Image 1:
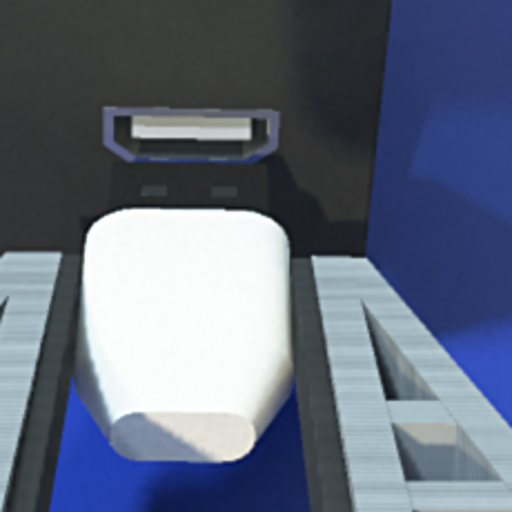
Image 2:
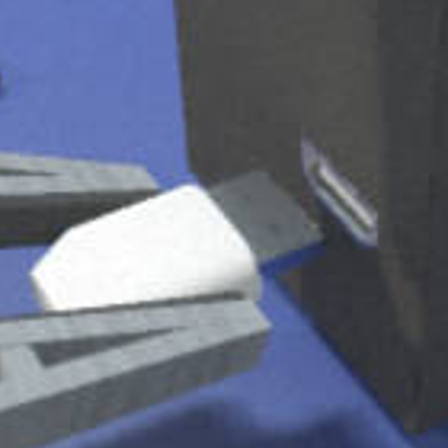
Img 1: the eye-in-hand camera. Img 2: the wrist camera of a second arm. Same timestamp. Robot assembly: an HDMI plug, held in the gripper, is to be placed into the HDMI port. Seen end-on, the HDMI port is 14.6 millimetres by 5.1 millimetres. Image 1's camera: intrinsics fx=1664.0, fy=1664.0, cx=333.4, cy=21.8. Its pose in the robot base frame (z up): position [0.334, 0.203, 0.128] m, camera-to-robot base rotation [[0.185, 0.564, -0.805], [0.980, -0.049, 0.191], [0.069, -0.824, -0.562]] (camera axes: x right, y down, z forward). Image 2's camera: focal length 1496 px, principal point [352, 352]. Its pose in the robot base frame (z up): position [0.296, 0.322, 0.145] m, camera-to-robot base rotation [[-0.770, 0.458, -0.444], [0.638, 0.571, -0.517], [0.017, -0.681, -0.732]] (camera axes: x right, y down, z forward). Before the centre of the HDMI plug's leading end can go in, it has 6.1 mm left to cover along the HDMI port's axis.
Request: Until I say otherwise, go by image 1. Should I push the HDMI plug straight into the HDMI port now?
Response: Yes. It's lined up and straight, so slide it straight in.
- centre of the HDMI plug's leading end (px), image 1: [189, 179]
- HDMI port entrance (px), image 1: [191, 138]
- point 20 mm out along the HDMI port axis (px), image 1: [187, 285]
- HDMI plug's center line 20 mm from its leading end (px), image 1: [185, 337]
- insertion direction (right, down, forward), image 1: [-0.05, -0.57, 0.82]
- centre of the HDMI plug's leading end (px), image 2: [294, 216]
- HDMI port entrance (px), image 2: [339, 198]
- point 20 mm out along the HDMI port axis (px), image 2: [188, 258]
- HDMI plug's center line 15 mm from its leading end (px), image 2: [178, 262]
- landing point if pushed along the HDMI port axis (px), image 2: [339, 197]
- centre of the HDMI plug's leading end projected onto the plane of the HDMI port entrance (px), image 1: [190, 138]
